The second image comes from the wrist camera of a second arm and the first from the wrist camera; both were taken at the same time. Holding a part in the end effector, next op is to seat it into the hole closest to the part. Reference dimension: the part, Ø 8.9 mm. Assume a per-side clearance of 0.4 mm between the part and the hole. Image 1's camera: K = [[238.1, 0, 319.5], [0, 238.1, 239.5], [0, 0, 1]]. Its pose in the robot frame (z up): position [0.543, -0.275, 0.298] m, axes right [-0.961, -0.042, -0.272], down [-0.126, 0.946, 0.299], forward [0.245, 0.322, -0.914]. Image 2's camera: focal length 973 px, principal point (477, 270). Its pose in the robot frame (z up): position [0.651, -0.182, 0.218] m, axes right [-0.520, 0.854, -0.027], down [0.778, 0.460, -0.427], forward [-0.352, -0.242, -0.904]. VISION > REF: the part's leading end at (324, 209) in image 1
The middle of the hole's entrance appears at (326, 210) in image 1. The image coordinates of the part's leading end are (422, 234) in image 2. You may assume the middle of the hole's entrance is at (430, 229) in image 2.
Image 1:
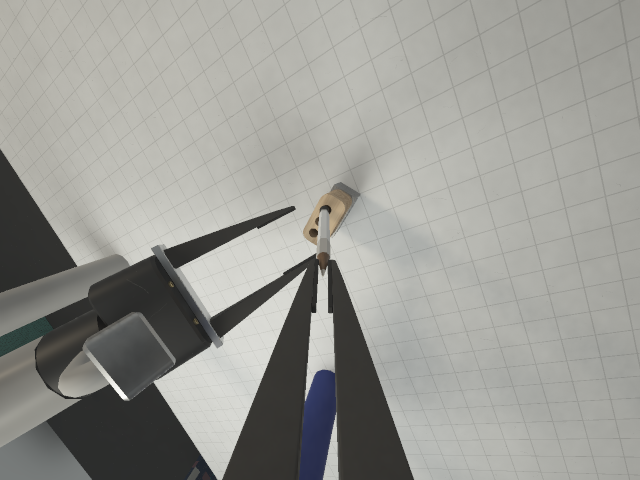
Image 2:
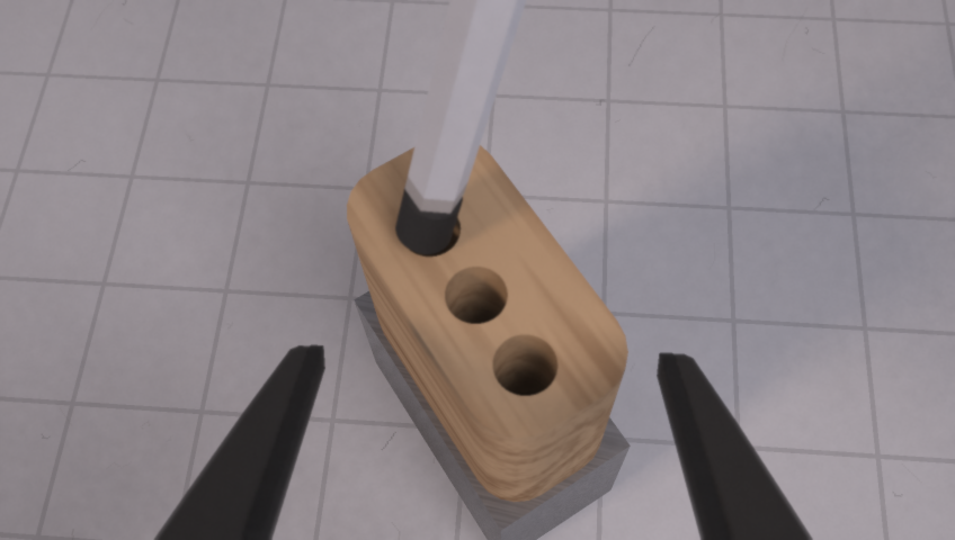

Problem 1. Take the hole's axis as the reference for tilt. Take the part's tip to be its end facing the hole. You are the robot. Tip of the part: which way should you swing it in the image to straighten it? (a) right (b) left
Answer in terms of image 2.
a
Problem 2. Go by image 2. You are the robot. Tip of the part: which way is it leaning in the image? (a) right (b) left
b
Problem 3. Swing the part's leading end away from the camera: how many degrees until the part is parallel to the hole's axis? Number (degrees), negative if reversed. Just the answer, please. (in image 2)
7
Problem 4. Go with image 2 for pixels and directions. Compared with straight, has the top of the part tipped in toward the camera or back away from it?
It has tipped 7 degrees back away from the camera.
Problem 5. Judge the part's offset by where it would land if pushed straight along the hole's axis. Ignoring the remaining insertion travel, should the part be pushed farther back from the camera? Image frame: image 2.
Yes.
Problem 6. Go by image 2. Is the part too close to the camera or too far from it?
Too close
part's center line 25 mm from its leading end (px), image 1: (324, 219)
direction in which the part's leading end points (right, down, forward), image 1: [0.02, -0.43, 0.90]
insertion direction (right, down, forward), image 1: [0.27, -0.30, 0.91]
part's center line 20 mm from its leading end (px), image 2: (445, 151)
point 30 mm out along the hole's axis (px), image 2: (414, 123)
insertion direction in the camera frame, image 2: [0.03, 0.43, 0.90]
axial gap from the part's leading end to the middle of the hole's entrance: 1.1 mm
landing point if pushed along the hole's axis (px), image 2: (423, 237)
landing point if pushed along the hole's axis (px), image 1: (324, 209)
